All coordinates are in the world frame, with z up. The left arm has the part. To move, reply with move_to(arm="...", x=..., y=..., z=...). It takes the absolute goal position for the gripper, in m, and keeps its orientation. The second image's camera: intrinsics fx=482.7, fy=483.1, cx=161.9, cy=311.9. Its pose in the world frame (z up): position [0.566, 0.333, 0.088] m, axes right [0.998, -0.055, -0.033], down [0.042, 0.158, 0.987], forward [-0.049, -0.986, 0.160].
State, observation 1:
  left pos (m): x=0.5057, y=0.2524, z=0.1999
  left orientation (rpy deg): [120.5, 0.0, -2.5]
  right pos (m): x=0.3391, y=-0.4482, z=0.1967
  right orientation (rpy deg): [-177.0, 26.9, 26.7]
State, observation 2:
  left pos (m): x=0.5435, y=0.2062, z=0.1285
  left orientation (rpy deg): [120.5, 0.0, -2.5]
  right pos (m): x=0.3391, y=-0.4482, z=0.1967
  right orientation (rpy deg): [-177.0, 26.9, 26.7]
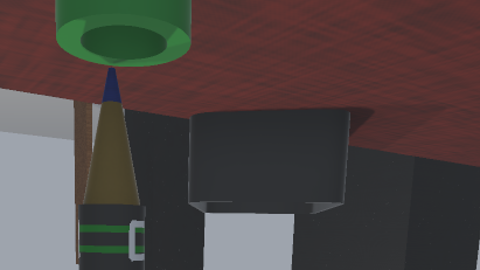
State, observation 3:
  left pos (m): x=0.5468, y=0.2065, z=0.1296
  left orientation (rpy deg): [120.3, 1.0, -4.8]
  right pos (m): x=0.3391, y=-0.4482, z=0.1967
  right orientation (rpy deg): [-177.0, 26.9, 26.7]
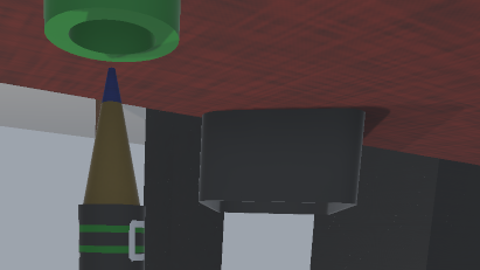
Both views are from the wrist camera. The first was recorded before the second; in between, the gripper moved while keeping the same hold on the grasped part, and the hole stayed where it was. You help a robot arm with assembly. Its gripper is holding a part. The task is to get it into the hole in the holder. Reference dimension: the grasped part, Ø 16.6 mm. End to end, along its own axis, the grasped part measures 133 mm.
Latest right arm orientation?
[-177.0, 26.9, 26.7]

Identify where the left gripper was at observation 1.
x=0.5057, y=0.2524, z=0.1999

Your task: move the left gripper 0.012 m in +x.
move_to(arm="left", x=0.5588, y=0.2065, z=0.1296)
